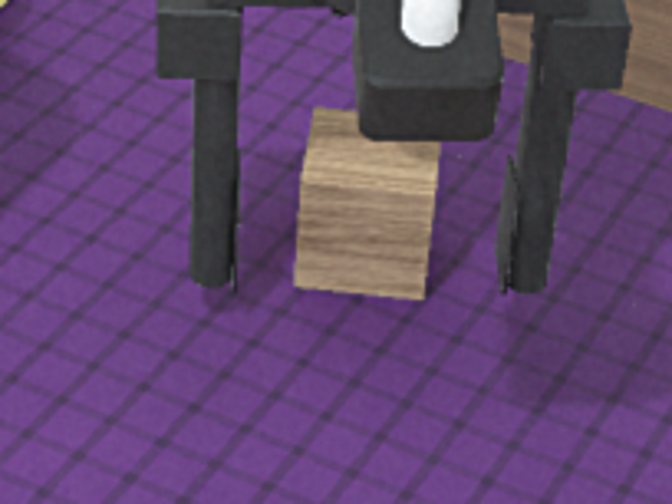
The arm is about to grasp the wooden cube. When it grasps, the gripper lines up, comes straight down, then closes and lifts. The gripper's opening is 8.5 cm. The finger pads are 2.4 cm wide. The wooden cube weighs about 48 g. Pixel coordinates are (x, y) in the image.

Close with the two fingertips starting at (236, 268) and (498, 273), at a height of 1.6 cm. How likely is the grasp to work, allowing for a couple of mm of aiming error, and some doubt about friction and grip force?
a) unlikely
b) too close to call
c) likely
b
